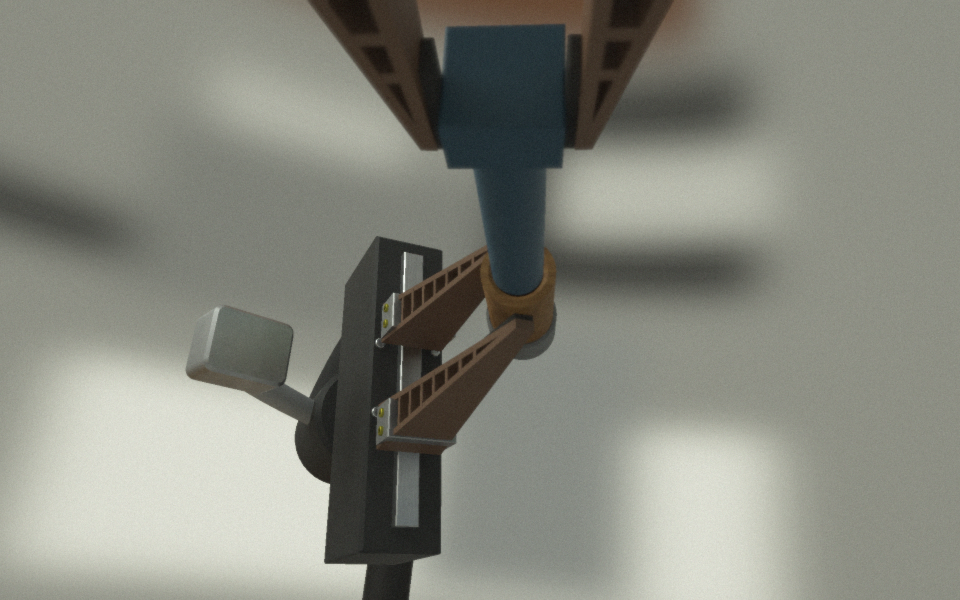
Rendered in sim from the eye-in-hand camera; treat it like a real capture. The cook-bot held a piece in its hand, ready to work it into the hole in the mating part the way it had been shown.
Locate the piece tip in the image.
(517, 270)
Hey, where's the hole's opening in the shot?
(518, 271)
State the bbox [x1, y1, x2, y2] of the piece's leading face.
[492, 246, 543, 294]
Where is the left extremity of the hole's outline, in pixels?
(492, 273)
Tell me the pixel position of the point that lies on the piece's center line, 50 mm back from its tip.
(512, 196)
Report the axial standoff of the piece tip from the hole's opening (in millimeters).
7.1 mm
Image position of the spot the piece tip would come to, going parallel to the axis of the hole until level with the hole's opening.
(518, 278)
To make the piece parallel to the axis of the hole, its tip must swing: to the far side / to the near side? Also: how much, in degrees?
0 deg
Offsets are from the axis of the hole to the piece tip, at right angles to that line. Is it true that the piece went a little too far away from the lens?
No
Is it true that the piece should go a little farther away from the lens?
Yes
